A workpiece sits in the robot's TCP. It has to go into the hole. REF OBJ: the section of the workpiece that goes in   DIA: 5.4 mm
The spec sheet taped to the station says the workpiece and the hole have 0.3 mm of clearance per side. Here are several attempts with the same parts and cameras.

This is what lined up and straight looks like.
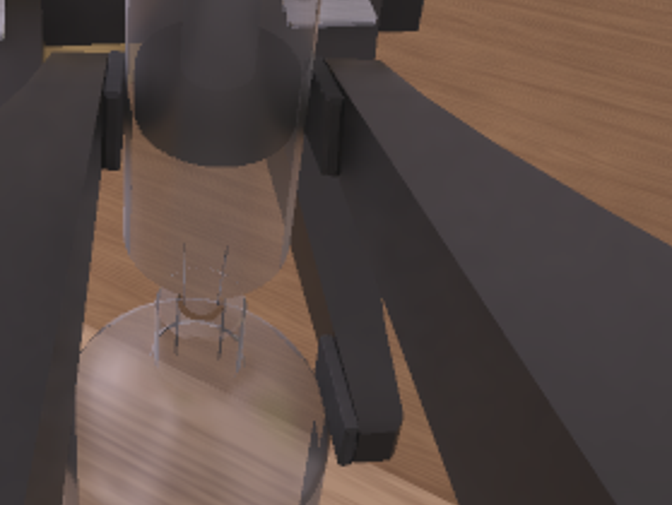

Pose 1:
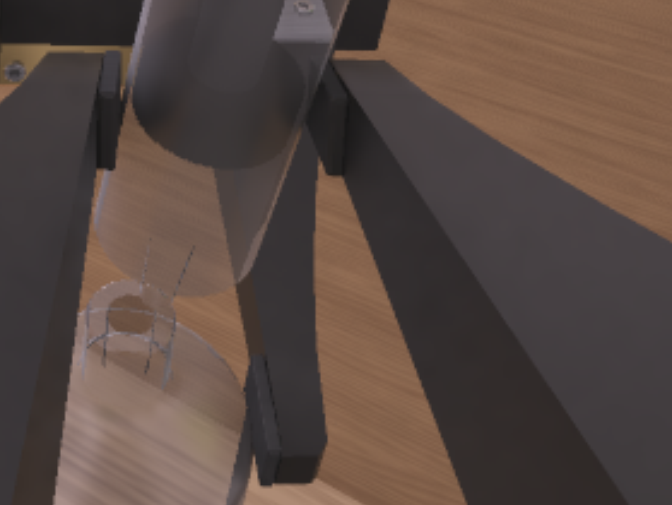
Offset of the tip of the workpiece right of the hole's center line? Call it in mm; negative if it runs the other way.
3
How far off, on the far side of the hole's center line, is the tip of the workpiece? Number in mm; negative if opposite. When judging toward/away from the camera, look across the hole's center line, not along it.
2
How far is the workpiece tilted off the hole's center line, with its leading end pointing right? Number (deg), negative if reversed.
-6.2
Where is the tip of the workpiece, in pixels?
(156, 294)
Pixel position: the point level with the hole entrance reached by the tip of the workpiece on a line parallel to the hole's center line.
(155, 303)

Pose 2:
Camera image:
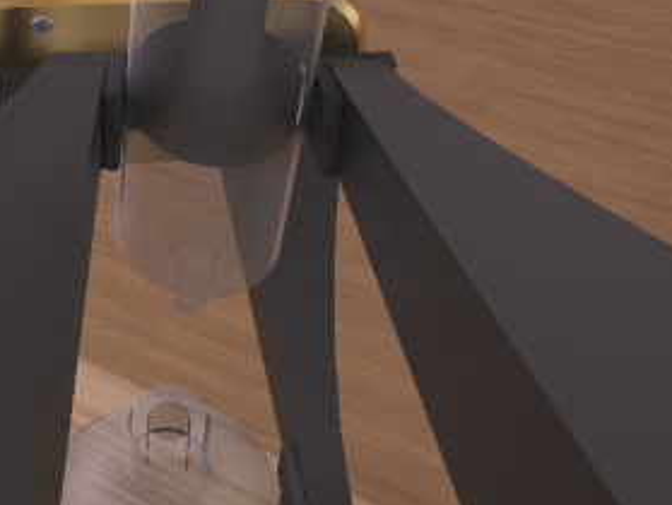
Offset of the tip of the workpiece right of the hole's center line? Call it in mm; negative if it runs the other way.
1
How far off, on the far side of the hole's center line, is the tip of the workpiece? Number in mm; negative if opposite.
0
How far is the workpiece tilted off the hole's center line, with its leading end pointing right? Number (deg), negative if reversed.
-3.0
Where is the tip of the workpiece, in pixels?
(187, 299)
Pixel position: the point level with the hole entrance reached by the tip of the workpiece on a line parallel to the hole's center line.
(180, 420)

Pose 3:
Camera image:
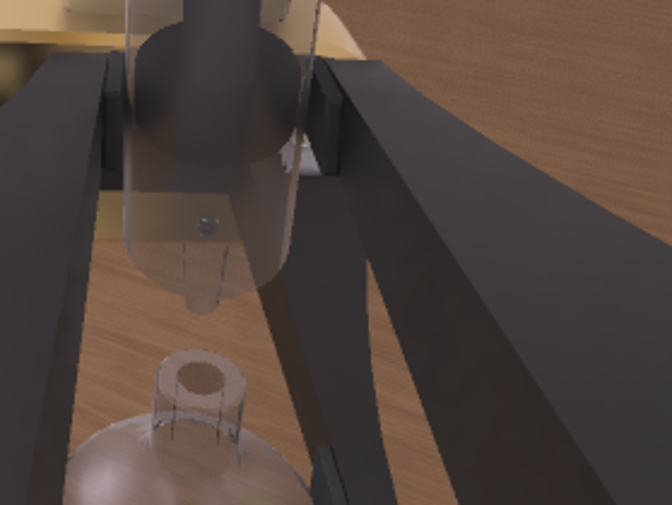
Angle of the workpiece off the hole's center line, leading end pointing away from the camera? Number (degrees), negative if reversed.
15.0
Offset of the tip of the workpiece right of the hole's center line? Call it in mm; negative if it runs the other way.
-1
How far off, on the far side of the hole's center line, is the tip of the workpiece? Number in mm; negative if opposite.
2
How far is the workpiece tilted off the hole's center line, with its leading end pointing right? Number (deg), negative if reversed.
1.6
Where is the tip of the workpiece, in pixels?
(201, 300)
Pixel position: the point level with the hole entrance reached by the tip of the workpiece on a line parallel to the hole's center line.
(194, 365)

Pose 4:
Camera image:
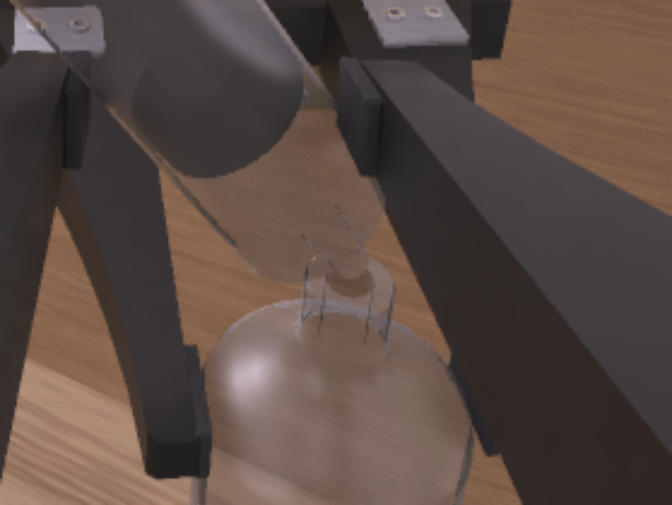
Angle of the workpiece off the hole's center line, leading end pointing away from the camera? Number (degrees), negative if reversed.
18.5
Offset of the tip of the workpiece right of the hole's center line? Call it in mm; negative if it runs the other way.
0
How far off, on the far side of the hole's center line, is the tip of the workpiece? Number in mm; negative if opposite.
0
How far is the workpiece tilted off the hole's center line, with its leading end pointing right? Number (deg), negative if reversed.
29.3
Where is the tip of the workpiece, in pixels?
(352, 263)
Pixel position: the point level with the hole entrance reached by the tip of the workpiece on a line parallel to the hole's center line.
(350, 281)

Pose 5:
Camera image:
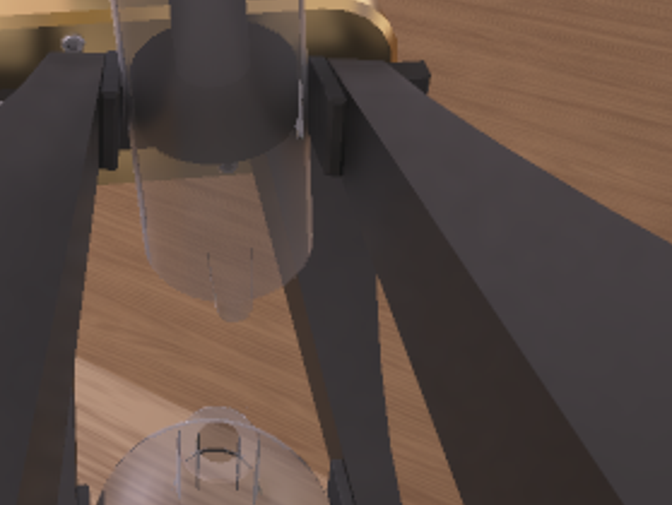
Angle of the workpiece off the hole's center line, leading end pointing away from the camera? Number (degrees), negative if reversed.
-1.3
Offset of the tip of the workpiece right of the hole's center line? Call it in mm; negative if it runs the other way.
1
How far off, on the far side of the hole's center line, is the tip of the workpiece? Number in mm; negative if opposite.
1
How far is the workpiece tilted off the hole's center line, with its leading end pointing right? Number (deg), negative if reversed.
5.3
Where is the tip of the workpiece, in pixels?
(234, 308)
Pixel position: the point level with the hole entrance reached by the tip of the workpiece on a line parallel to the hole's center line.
(227, 438)

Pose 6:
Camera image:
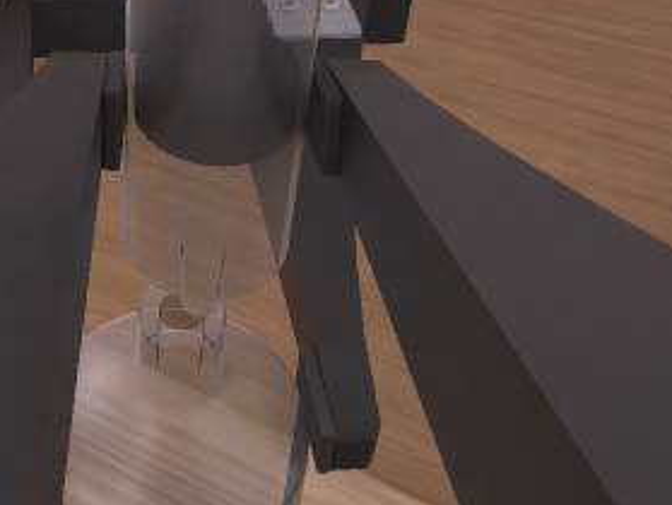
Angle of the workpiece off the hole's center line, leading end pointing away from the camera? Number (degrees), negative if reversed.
-0.5
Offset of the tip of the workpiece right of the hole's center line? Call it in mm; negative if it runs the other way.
2
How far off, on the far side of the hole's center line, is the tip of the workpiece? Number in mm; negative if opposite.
-1
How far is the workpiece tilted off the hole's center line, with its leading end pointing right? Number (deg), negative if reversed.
-0.3
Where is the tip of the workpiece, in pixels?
(198, 303)
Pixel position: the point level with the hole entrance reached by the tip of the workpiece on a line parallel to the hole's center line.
(197, 320)

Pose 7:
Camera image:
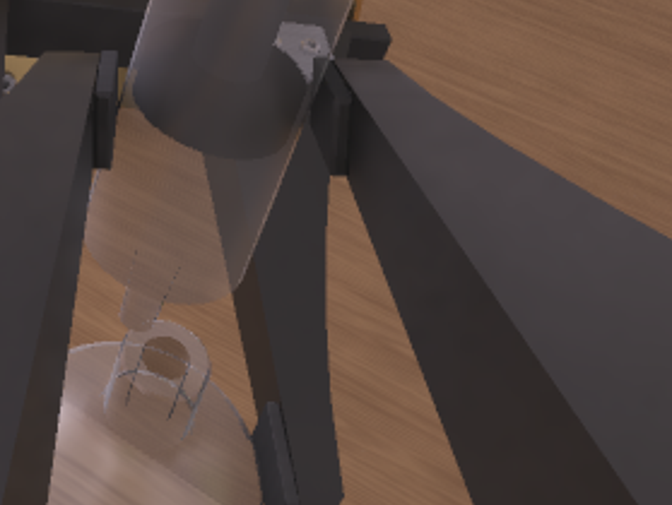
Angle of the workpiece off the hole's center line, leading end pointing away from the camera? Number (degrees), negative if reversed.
-7.7
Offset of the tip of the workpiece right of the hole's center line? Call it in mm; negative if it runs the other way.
-5
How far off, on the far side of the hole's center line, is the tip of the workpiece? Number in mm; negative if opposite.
1
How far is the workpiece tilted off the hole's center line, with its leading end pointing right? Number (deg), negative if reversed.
-1.1
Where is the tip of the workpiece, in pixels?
(136, 318)
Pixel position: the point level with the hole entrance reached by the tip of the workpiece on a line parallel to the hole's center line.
(130, 338)
